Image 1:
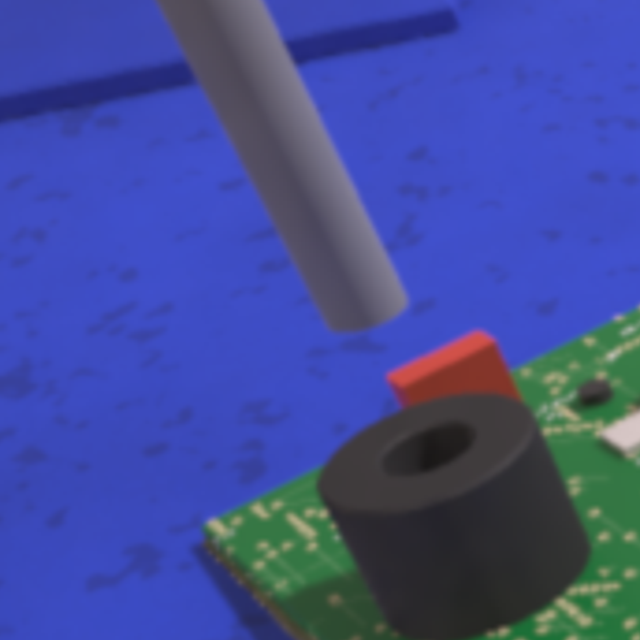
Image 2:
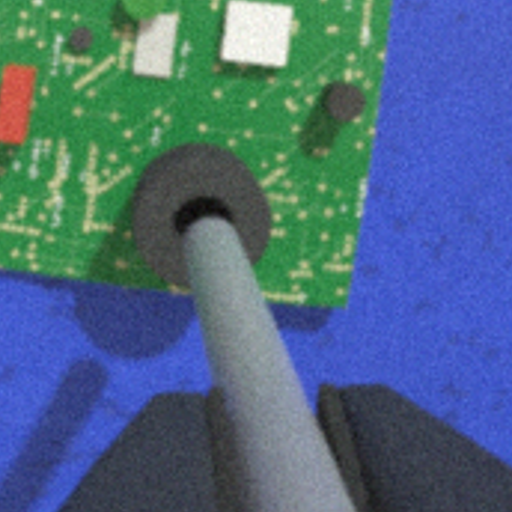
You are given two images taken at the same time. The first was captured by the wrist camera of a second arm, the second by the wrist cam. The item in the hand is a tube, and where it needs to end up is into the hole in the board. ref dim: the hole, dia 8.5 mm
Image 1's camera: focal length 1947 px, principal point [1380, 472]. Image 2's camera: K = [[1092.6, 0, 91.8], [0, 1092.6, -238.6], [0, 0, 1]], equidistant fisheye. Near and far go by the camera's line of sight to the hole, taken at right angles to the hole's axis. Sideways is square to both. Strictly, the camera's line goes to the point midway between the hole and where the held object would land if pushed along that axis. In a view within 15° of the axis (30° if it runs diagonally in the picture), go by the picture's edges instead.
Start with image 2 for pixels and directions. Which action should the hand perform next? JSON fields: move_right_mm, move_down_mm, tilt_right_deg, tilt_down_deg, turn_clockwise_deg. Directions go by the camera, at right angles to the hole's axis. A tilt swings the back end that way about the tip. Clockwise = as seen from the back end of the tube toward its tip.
{"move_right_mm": 0.0, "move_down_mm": 0.6, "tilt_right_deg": 0, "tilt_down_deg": -1, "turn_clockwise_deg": 0}
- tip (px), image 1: [367, 312]
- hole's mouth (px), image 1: [426, 448]
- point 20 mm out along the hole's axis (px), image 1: [336, 263]
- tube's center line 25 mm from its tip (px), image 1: [237, 55]
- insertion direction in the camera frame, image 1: [0.11, 0.81, 0.58]
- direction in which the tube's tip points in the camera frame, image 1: [0.12, 0.80, 0.59]
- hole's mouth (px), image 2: [202, 224]
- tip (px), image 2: [210, 244]
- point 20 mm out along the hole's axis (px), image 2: [213, 258]
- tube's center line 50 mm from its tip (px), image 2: [254, 383]
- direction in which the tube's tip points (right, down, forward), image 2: [0.03, 0.19, 0.98]
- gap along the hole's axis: 14.7 mm
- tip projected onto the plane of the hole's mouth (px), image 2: [203, 221]
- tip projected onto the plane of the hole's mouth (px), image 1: [431, 445]
